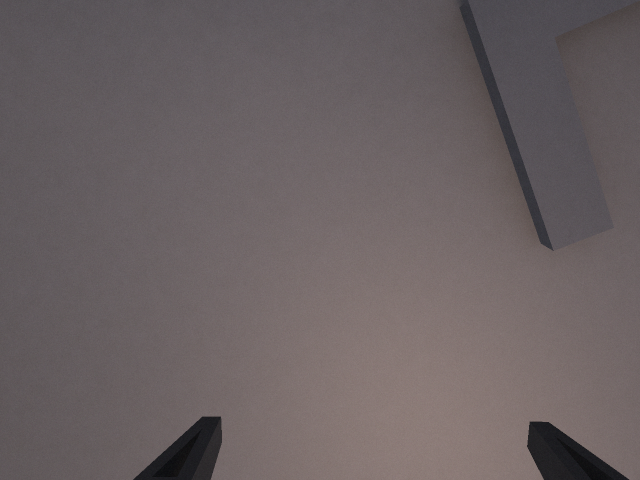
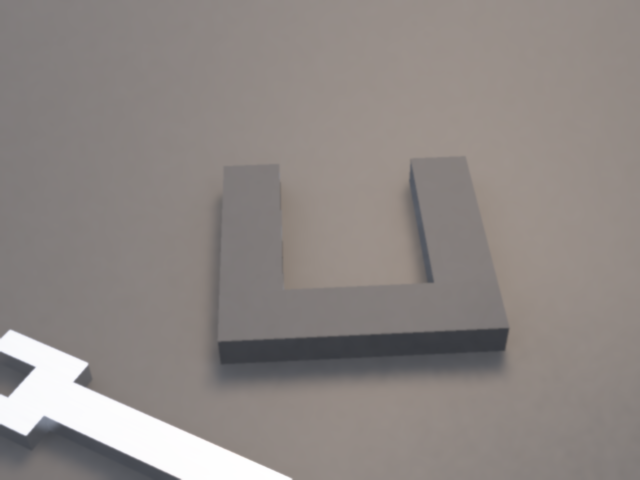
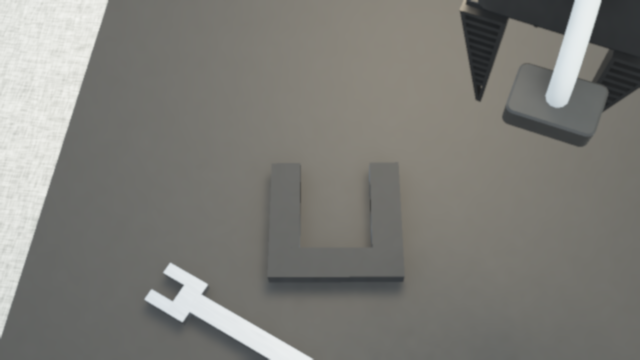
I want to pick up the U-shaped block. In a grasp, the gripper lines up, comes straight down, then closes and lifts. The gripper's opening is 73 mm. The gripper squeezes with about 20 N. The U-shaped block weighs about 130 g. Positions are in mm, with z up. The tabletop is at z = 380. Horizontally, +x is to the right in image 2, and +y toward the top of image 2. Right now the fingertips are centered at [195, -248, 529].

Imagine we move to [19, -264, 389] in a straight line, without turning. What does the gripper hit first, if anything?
The U-shaped block
